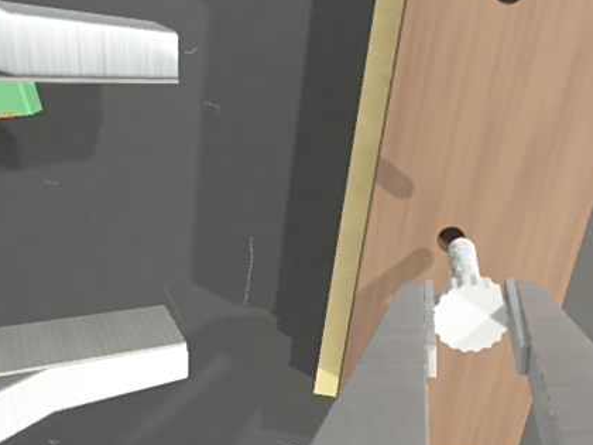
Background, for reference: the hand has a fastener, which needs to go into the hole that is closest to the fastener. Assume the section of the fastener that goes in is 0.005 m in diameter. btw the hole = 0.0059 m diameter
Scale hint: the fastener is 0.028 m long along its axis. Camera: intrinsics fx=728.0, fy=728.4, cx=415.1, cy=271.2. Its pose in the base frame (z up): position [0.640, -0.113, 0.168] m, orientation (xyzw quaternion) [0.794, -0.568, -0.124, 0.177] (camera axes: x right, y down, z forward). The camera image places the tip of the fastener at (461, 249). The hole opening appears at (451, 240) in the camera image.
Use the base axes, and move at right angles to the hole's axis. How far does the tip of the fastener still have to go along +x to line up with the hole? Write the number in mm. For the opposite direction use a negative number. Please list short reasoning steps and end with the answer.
Move right ≈ -1.7 mm, along [0.47, -0.88, 0.00]
Move farther from the camera ≈ 1.7 mm, along [-0.88, -0.47, 0.00]
x: -1.7 × 0.47 + 1.7 × -0.88 = -2.3 mm
Final answer: -2.3
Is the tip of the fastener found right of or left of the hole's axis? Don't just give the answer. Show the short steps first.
Tip at (461, 249), hole at (451, 240)
Gap along the axis ≈ 9.4 mm
Pushed straight in, it lands at (458, 231)
Its miss has a component of 8.4 px right
Scale that way ≈ 4.92 px/mm
Offset = 8.4 / 4.92 = 1.7 mm
Final answer: Right
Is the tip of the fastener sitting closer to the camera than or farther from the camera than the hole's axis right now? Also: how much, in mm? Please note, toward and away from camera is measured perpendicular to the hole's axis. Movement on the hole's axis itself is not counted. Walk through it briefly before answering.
Tip at (461, 249), hole at (451, 240)
Gap along the axis ≈ 9.4 mm
Pushed straight in, it lands at (458, 231)
Its miss has a component of 7.8 px closer to the camera
Scale that way ≈ 4.55 px/mm
Offset = 7.8 / 4.55 = 1.7 mm
Final answer: Closer, 1.7 mm
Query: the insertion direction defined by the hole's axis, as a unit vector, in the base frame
[0.00, 0.00, -1.00]
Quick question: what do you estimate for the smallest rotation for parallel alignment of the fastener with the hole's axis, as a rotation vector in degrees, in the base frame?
[1, 0, 0]
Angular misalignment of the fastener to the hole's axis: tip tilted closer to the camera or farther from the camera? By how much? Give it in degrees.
0 degrees
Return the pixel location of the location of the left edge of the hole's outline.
(437, 242)
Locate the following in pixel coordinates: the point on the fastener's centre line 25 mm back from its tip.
(469, 310)
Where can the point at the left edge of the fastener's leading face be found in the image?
(448, 251)
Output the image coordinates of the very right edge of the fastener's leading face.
(474, 247)
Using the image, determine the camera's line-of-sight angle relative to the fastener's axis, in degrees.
23 degrees
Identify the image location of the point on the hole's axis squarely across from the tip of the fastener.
(453, 258)
